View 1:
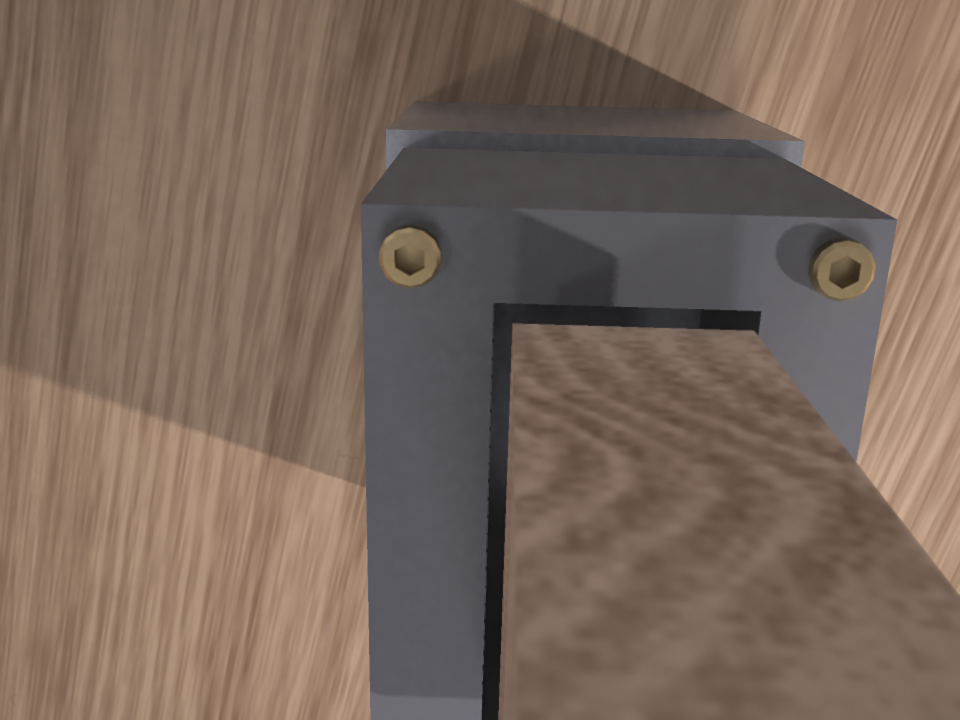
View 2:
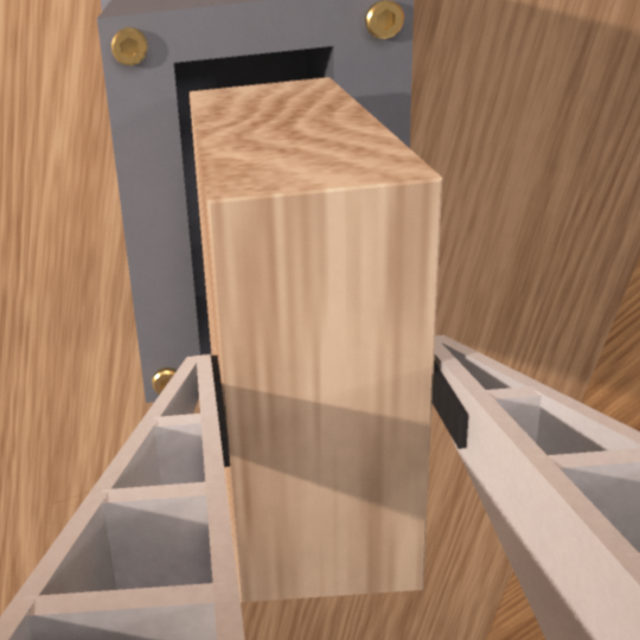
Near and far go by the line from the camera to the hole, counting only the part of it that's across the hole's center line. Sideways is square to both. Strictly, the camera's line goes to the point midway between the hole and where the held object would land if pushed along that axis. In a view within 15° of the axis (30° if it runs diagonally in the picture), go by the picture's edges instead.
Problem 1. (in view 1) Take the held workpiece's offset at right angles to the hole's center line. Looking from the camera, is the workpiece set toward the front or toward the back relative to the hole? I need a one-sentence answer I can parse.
It is set toward the front.
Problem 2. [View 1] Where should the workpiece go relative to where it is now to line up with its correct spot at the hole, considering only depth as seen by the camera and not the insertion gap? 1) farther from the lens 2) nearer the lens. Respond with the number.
1
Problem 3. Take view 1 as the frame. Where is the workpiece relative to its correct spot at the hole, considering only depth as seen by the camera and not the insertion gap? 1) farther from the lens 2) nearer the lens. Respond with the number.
2
